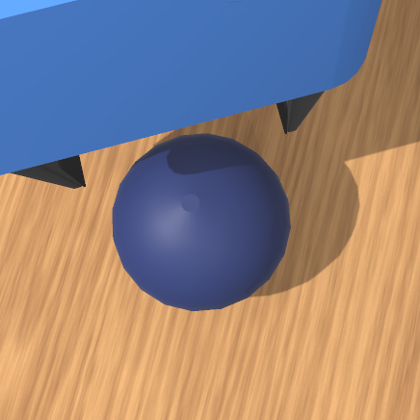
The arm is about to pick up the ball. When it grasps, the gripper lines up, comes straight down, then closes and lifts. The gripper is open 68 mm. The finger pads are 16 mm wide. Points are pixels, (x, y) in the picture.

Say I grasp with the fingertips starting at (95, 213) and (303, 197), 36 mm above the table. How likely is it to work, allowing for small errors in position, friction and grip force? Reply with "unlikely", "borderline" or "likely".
likely
